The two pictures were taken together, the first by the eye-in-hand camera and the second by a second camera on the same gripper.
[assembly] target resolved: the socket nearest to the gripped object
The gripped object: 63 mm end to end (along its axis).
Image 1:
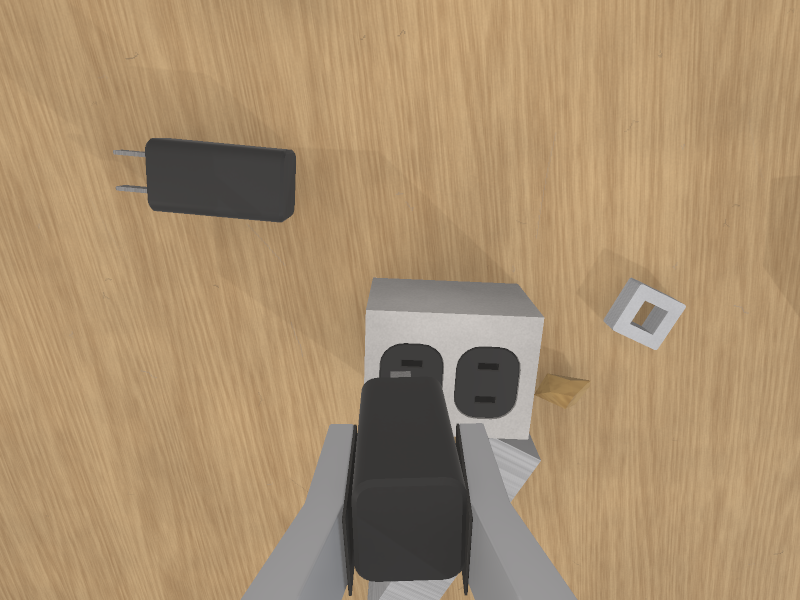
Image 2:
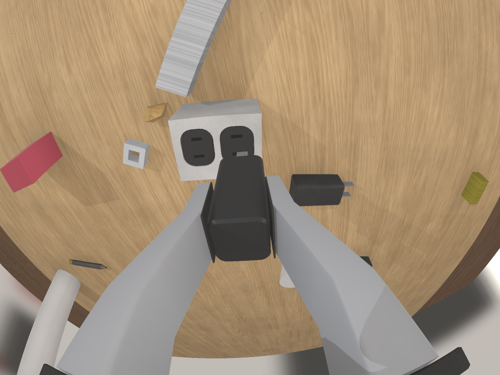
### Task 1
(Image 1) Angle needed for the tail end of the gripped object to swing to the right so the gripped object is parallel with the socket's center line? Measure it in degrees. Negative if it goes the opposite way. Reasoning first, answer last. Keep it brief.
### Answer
Tip at [400, 391]
50 mm back along its center line: [407, 494]
If it were straight, that would be at [399, 495]
The difference has a component of 8.0 px to the right
At about 4.46 px/mm, that's 8.0 / 4.46 = 1.8 mm
Its tail end leans asin(1.8 / 50) = 2° that way, so its tip points to the left
Final answer: -2
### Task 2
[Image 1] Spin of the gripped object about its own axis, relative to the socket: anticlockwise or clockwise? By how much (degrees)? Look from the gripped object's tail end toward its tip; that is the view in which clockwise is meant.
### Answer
anticlockwise, 3°
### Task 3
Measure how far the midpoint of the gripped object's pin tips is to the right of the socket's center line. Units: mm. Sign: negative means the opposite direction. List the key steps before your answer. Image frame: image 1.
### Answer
Tip at [400, 391], socket at [411, 380]
Gap along the axis ≈ 15.6 mm
Pushed straight in, it lands at [400, 370]
Its miss has a component of 10.1 px to the left
Scale that way ≈ 2.88 px/mm
Offset = 10.1 / 2.88 = 3.5 mm
Final answer: -3.5
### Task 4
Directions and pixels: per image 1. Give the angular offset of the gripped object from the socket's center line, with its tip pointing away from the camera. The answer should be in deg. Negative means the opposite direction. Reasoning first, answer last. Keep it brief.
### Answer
Tip at [400, 391]
50 mm back along its center line: [407, 494]
If it were straight, that would be at [399, 495]
The difference has a component of 1.1 px nearer to the camera
At about 3.75 px/mm, that's 1.1 / 3.75 = 0.3 mm
Its tail end leans asin(0.3 / 50) = 0° that way
Final answer: 0
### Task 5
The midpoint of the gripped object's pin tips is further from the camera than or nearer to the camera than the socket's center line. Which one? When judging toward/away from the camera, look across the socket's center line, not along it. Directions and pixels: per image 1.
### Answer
nearer
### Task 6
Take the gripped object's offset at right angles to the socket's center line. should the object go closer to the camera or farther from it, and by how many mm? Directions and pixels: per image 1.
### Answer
farther from the camera, 3.9 mm
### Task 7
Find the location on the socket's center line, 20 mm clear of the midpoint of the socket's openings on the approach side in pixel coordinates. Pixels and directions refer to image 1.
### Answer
[411, 409]
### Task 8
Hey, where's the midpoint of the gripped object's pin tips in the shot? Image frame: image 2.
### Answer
[243, 161]
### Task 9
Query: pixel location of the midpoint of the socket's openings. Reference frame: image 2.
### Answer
[237, 145]
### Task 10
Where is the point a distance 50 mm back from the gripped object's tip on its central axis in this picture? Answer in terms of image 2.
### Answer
[241, 220]
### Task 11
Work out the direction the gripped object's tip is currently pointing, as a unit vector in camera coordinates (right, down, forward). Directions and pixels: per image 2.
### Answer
[-0.01, -0.59, 0.81]
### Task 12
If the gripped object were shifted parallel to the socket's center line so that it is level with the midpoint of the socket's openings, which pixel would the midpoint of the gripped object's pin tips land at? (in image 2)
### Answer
[243, 150]
